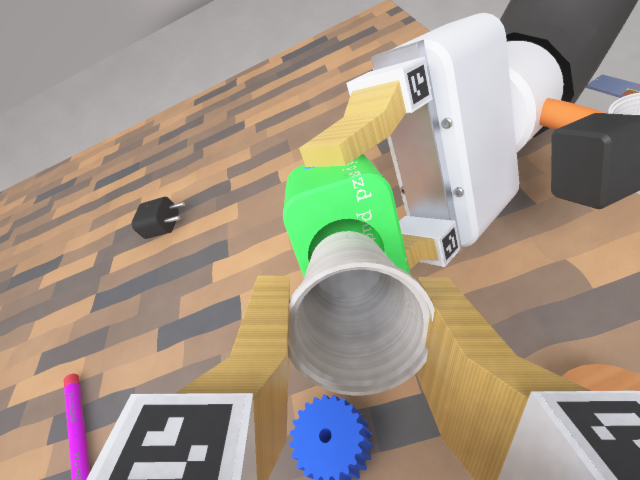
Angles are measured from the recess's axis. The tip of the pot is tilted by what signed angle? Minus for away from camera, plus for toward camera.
-6°

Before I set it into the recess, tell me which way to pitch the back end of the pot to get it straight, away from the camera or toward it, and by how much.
Away from the camera by 6°

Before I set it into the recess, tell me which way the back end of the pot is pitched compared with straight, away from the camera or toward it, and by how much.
Toward the camera by 6°

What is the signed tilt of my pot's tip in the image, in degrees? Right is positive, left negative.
2°

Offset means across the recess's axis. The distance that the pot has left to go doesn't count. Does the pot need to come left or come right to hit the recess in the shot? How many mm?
Right, 0.7 mm

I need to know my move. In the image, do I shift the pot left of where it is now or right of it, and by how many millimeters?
Right of it, 0.7 mm
